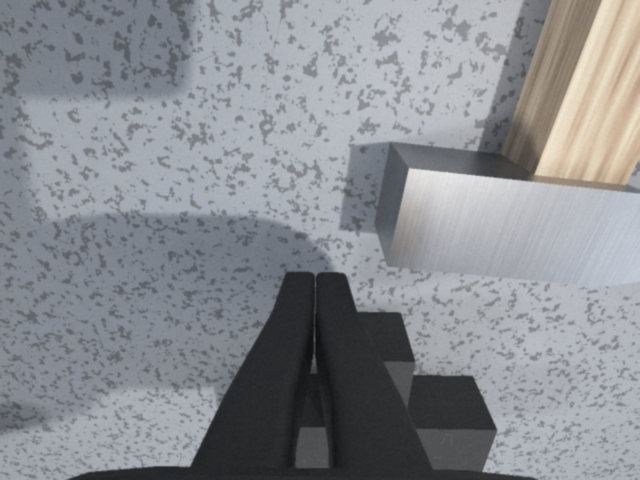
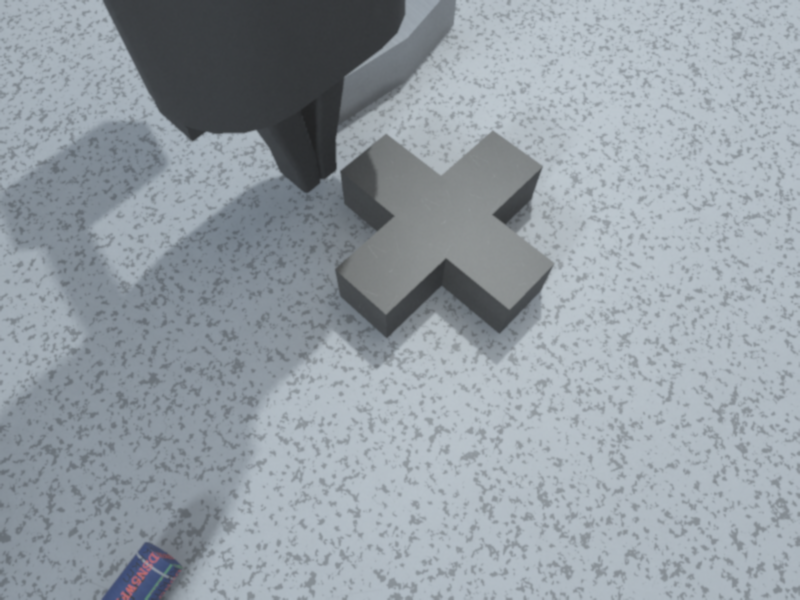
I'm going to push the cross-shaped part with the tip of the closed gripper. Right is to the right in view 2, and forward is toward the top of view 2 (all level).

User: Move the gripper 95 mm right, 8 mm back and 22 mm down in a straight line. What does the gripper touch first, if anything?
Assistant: The cross-shaped part
